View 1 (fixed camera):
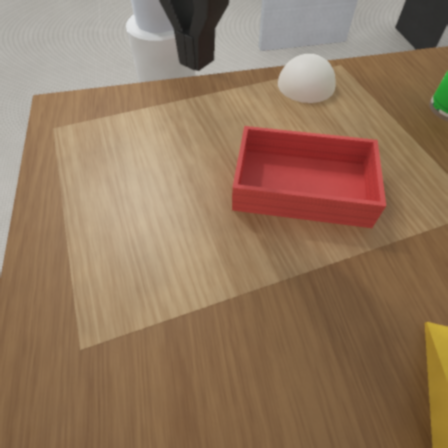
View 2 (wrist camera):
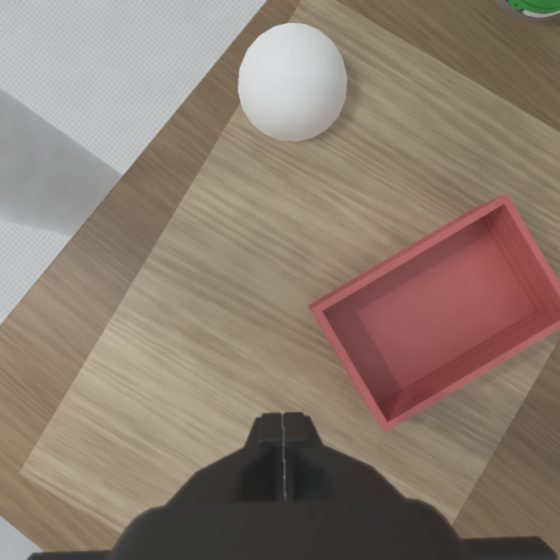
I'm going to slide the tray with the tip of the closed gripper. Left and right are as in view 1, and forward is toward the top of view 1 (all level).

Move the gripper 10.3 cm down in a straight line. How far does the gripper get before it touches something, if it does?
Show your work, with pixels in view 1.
Path of the gripper's tip: (196, 61) to (203, 160)
Height above the table: 11.0 cm to 0.7 cm
Nothing is in the way.
Answer: All the way
